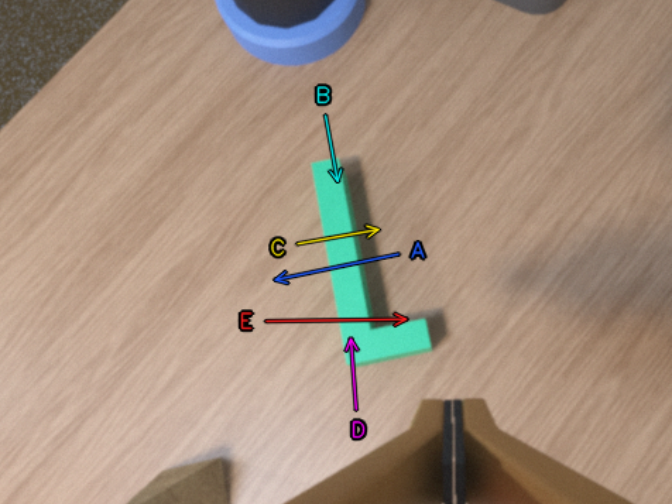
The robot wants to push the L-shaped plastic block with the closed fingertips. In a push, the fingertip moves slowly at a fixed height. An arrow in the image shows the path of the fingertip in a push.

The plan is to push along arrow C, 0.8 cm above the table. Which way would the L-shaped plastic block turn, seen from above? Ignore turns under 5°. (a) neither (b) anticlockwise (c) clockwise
c
